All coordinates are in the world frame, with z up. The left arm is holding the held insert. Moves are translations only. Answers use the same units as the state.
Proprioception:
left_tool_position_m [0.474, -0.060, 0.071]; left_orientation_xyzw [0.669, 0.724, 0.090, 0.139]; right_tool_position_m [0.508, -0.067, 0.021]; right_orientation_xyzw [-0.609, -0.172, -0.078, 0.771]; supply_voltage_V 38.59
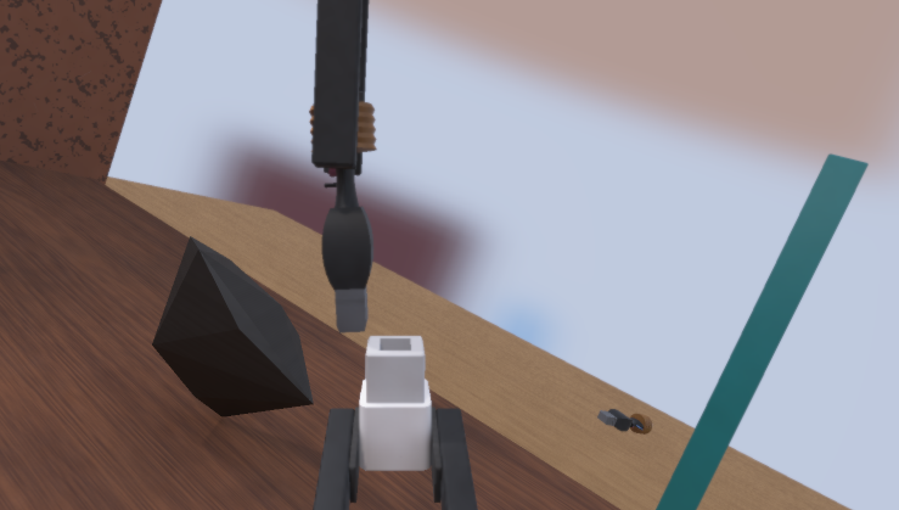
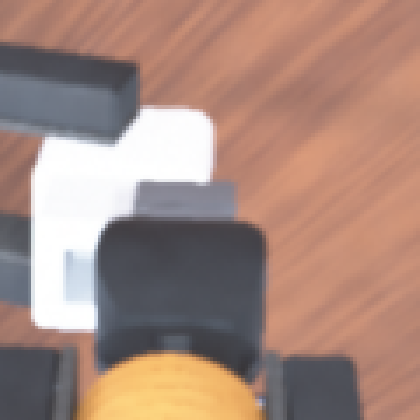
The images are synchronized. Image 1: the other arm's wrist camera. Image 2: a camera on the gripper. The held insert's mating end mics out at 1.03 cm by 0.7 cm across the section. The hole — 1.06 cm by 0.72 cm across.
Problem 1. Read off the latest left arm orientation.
[0.669, 0.724, 0.090, 0.139]
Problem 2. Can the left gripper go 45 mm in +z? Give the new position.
[0.474, -0.060, 0.116]
